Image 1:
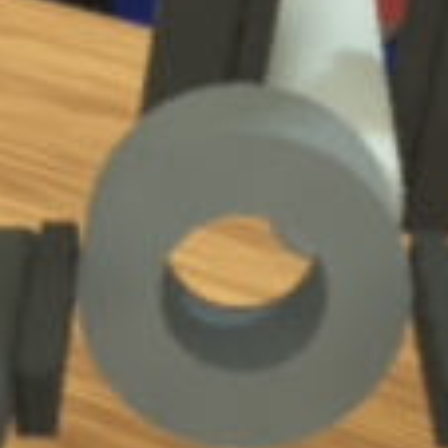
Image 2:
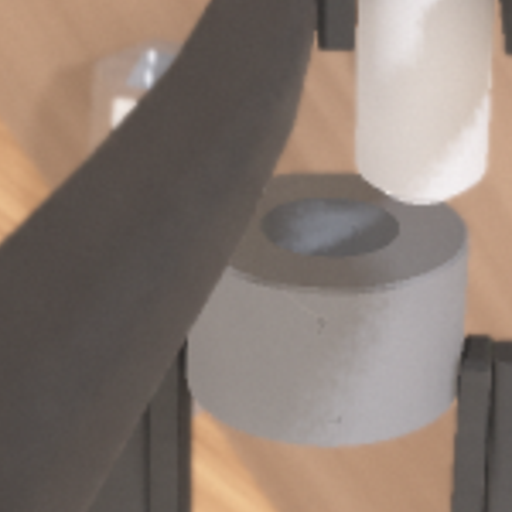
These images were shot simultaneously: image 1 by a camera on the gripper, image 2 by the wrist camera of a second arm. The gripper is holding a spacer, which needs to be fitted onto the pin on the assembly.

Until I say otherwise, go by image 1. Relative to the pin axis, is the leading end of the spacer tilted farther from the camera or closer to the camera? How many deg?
farther, 11°

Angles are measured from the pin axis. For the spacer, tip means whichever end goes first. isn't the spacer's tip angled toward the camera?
no
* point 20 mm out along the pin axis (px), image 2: [412, 422]
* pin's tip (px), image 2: [420, 180]
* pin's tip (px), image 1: [334, 217]
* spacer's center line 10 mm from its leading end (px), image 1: [243, 290]
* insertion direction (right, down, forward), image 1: [0.00, -0.49, 0.87]
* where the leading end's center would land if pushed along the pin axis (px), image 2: [330, 179]
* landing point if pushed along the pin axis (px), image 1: [240, 203]
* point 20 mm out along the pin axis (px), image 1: [350, 398]
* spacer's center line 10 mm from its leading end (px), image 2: [324, 363]
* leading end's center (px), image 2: [330, 226]
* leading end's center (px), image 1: [241, 233]

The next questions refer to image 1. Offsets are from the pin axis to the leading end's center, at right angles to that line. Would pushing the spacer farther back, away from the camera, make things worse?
No

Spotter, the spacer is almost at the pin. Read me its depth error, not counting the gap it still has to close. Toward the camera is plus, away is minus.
+1.3 mm
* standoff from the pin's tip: 3.7 mm
